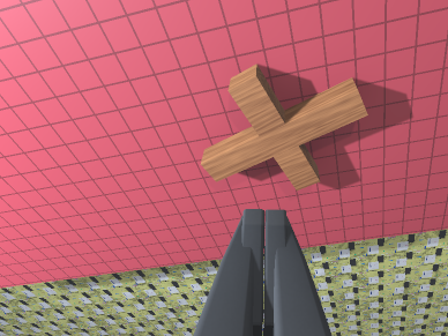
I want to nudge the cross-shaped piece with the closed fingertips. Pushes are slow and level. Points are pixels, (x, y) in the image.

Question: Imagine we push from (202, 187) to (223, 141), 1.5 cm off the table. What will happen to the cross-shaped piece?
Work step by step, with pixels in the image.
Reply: In the image, it goes mostly up.
The center of mass is at (278, 133).
The push's line passes left of the center of mass.
Pushing up, left of the center of mass, turns it clockwise.
Answer: It slides, and turns clockwise by about 20° (seen from above).
